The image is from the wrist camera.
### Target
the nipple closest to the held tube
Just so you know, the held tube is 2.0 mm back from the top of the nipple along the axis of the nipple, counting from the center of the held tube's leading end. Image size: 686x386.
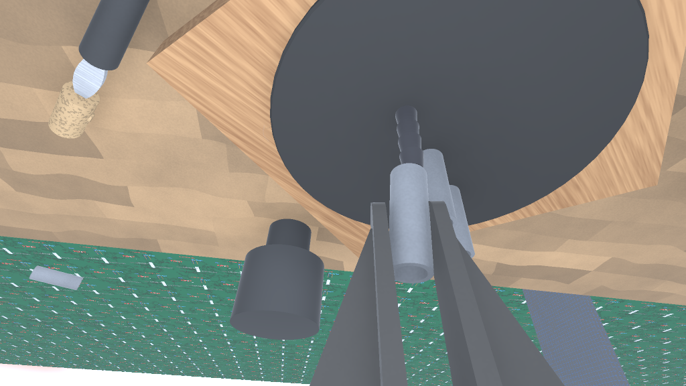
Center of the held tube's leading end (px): (408, 175)
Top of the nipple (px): (413, 170)
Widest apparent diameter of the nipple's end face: 20 px
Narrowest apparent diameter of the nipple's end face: 13 px
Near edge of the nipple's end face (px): (412, 163)
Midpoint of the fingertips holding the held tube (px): (404, 206)
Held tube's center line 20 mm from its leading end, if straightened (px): (415, 231)
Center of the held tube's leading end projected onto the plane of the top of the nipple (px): (407, 170)

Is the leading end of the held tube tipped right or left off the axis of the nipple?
Right
